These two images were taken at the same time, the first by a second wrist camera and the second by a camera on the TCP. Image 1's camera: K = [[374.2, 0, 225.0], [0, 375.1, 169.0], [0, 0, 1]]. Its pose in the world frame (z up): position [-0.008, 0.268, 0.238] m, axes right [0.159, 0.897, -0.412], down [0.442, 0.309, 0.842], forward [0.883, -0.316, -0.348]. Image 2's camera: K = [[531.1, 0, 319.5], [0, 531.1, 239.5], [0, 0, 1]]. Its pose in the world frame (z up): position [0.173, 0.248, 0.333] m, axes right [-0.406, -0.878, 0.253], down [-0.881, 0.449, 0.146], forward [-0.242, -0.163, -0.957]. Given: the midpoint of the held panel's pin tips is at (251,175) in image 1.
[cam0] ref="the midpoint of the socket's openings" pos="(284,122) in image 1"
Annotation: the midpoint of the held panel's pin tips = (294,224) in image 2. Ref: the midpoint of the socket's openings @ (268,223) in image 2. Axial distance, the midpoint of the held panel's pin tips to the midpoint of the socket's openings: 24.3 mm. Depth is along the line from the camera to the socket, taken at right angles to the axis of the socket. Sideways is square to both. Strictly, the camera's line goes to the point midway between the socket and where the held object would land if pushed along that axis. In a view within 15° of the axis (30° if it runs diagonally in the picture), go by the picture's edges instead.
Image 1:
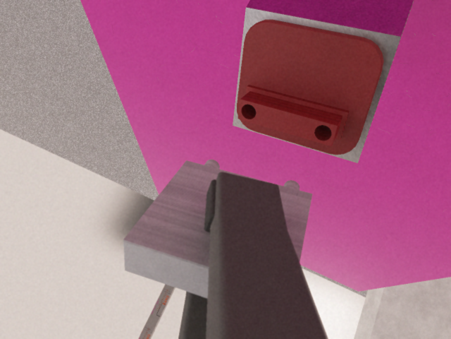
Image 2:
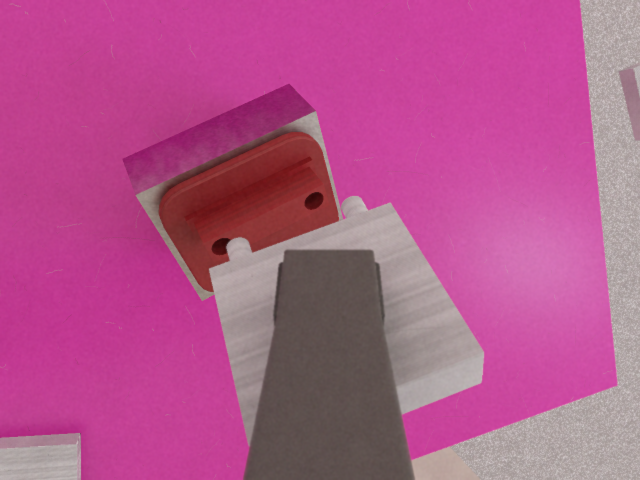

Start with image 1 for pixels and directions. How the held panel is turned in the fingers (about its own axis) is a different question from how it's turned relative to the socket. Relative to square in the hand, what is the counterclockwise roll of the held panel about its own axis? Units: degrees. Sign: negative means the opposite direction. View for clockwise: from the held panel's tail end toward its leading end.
+11.8

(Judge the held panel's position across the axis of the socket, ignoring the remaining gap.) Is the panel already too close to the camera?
No

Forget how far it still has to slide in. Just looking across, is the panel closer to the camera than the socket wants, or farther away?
farther away

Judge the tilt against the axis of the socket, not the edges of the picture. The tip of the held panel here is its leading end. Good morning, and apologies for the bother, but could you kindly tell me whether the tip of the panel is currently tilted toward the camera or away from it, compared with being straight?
Away

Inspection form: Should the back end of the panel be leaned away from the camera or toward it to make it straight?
The back end should be leaned 4.6° away from the camera.

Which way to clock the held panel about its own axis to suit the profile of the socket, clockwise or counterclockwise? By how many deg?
0.9° counterclockwise

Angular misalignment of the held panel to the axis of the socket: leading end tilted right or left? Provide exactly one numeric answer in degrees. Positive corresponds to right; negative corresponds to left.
-7.3

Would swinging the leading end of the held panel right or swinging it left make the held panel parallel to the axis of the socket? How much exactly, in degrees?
7.3° right
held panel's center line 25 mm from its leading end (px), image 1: (236,208)
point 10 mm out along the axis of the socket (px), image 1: (277,130)
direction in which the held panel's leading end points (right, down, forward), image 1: [0.29, -0.49, 0.82]
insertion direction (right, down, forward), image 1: [0.43, -0.47, 0.77]
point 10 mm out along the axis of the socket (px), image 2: (279,240)
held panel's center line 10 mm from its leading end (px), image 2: (304,246)
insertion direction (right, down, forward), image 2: [-0.43, -0.60, 0.67]
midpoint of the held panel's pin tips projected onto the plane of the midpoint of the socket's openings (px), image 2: (265,181)
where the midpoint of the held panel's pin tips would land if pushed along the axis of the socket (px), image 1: (270,151)
